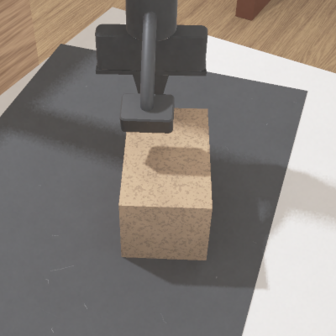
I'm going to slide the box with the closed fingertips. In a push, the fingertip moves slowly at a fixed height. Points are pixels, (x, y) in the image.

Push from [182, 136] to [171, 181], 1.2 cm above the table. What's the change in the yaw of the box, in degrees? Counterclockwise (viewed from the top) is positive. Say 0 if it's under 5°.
0
